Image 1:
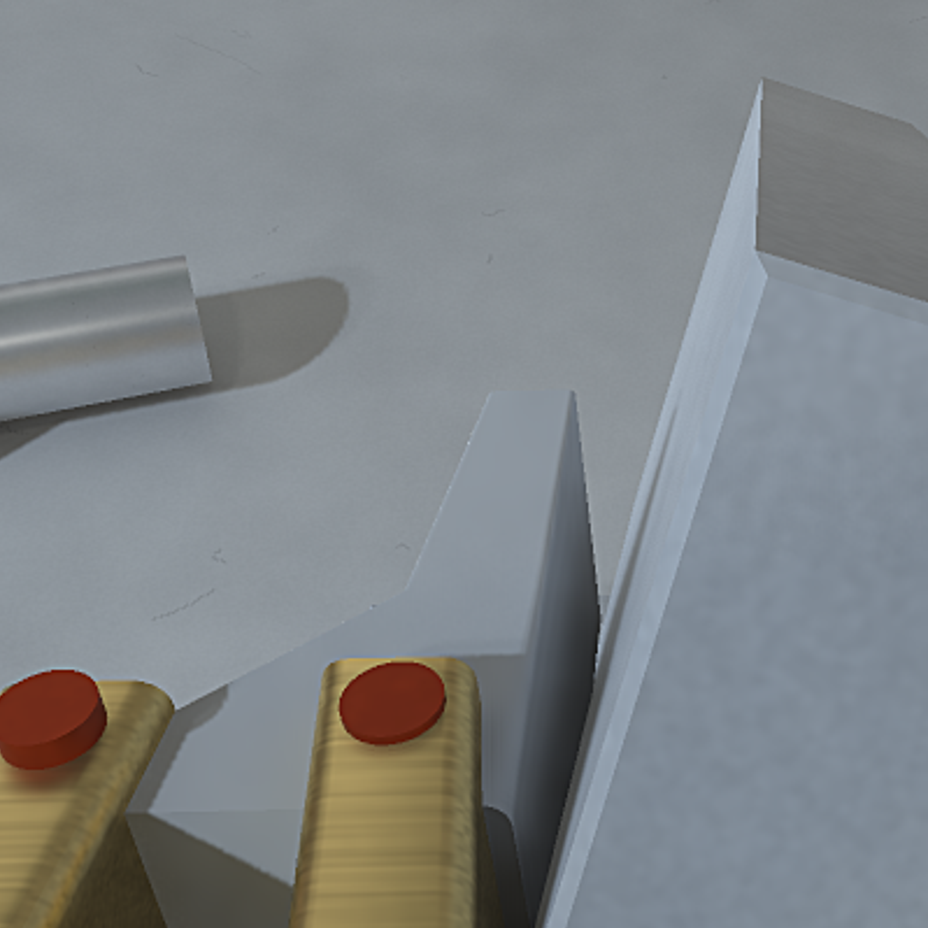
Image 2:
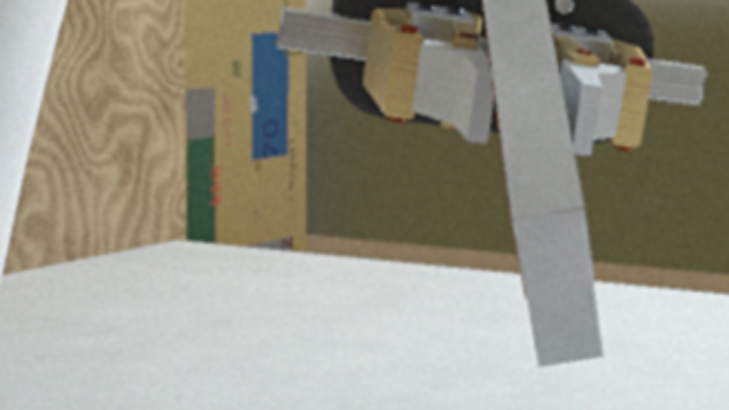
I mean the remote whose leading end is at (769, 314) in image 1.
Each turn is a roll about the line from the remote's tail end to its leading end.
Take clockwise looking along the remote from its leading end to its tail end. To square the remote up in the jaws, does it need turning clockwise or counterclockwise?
Clockwise
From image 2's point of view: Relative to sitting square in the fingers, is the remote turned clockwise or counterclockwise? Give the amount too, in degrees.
19° counterclockwise
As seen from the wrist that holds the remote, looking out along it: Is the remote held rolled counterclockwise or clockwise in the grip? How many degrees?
19° clockwise
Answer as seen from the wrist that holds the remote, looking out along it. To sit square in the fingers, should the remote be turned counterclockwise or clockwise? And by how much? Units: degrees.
19° counterclockwise
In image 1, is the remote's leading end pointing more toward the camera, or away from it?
Away
